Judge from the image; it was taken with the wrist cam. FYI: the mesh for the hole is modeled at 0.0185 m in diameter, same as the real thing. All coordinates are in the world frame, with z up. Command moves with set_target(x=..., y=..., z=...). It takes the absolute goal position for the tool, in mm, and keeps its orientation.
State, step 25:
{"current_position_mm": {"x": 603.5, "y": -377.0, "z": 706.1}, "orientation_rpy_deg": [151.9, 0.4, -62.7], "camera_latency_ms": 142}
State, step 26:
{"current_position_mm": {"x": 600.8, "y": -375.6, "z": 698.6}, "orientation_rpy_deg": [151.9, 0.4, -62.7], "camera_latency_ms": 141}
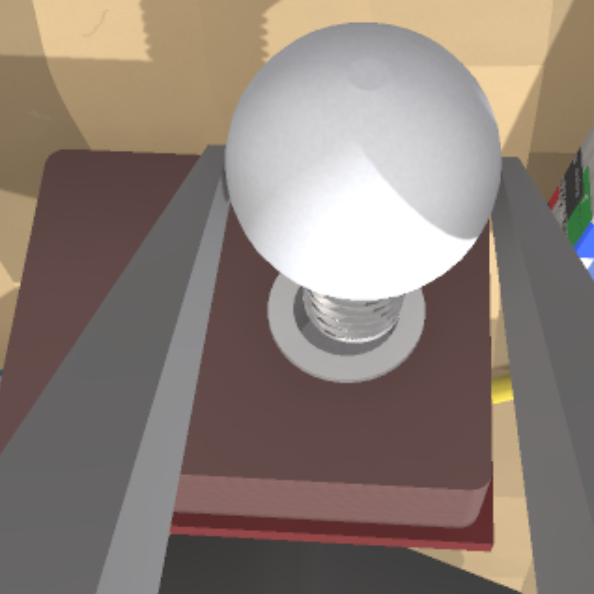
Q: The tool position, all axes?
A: {"x": 600.8, "y": -375.6, "z": 698.6}
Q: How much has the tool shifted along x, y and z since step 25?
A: {"x": -2.7, "y": 1.4, "z": -7.5}
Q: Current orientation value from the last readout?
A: [151.9, 0.4, -62.7]
